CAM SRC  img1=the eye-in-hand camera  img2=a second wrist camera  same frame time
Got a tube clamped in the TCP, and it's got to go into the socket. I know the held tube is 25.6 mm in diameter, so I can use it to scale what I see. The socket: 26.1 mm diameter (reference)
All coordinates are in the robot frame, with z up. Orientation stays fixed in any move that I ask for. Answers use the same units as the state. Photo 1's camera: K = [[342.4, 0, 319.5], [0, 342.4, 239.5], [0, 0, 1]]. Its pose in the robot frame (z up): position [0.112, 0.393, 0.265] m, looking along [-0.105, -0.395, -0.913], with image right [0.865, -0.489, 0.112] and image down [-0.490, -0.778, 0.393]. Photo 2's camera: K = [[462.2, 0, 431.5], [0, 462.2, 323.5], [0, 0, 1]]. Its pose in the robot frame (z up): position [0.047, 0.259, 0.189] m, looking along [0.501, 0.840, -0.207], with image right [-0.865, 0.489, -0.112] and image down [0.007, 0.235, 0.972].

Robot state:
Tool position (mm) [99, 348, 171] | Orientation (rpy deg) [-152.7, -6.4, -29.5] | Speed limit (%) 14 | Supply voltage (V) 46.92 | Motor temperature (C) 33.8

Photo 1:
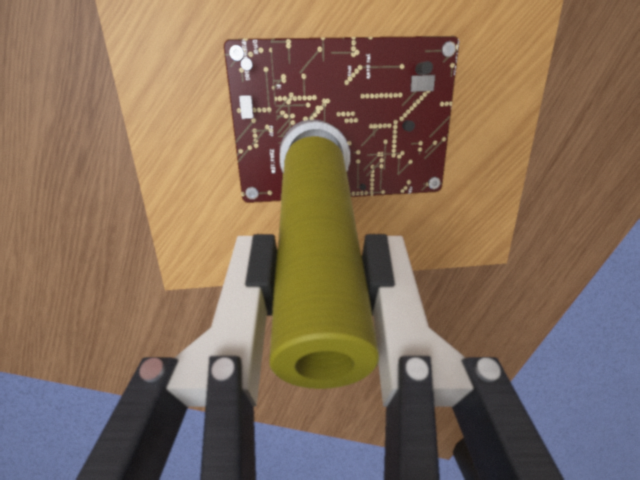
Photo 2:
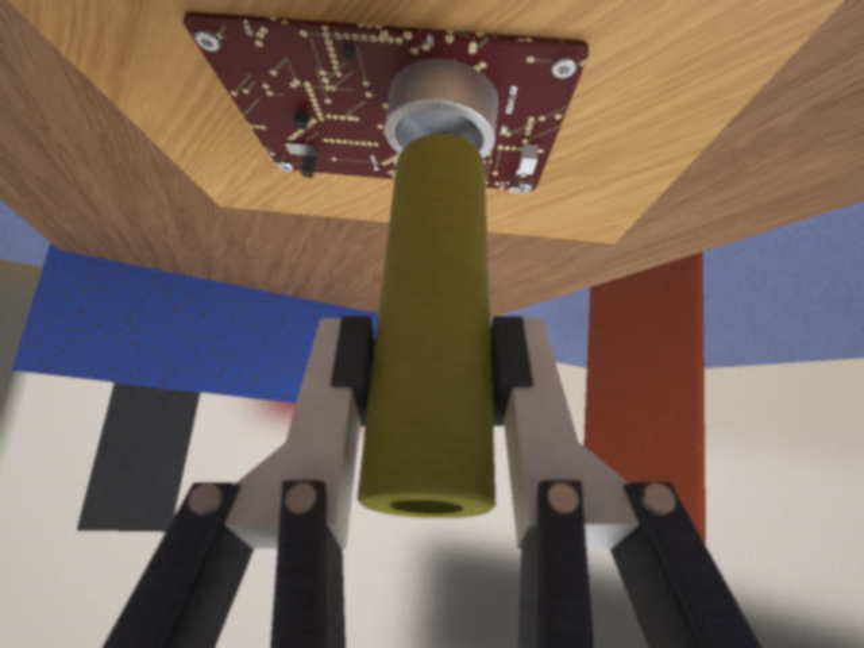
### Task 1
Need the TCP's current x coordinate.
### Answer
99 mm

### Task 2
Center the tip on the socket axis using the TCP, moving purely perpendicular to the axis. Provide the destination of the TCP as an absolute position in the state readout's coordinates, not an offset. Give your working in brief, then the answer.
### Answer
Now at [99, 348, 171]
Move by [2, -1, 0]
x: 99 + 2 = 101
y: 348 - 1 = 347
z: 171 + 0 = 171
Final answer: [101, 347, 171]

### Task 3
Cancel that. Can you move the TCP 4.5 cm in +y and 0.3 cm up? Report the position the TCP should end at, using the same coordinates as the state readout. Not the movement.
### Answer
[99, 393, 174]

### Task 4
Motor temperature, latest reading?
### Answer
33.8 C
